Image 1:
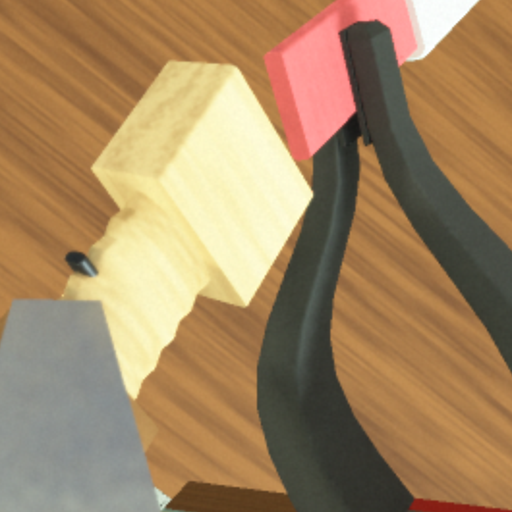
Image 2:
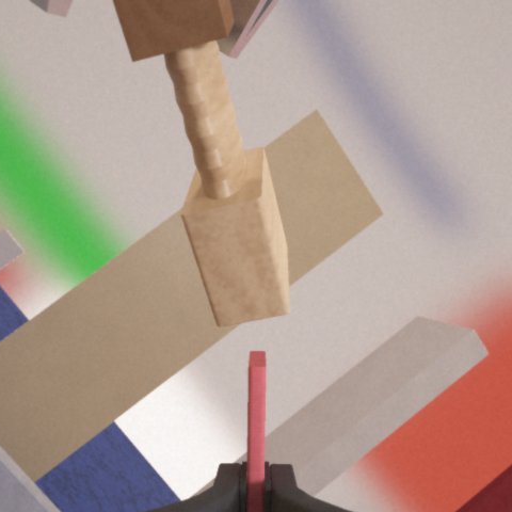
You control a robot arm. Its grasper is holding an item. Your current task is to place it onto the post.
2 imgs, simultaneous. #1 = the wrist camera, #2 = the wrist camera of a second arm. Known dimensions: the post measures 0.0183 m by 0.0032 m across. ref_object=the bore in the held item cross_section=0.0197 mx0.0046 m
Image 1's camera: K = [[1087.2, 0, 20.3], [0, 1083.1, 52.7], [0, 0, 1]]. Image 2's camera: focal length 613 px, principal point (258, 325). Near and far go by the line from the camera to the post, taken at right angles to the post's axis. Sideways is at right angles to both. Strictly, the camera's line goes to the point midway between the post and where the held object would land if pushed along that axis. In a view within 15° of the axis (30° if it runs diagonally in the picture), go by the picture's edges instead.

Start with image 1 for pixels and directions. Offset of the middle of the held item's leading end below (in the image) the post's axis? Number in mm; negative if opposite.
-2
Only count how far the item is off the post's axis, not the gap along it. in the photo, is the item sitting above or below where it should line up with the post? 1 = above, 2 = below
1
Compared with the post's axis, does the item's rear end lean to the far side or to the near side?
Far side
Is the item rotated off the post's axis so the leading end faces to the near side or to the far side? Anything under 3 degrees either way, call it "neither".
Near side
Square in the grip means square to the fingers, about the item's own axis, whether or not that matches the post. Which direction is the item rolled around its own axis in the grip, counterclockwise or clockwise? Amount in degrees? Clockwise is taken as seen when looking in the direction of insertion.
23.5 degrees counterclockwise
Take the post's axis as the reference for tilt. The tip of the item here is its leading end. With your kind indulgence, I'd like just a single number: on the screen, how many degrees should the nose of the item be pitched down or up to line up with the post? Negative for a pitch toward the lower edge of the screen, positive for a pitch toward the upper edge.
-13.4°
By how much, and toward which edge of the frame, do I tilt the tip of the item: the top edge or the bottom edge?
13.4° toward the bottom edge
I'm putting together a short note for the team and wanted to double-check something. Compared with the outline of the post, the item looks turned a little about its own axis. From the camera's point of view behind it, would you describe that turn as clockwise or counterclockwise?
Clockwise
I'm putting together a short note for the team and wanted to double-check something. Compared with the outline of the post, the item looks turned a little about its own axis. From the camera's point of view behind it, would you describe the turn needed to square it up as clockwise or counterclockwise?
Counterclockwise
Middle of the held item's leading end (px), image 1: (242, 128)
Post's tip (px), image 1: (287, 106)
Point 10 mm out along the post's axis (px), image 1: (261, 130)
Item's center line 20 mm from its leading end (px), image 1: (173, 232)
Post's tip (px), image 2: (257, 358)
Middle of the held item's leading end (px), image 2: (255, 283)
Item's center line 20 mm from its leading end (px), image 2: (227, 183)
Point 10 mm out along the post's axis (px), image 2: (258, 305)
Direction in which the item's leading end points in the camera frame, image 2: [0.23, 0.83, 0.51]
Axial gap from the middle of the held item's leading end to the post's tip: 14 mm
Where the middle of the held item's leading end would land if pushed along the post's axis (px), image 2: (254, 356)
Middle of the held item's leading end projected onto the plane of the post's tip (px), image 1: (280, 95)
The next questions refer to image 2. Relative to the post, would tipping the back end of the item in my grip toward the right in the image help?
Yes
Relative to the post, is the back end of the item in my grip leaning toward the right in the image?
No
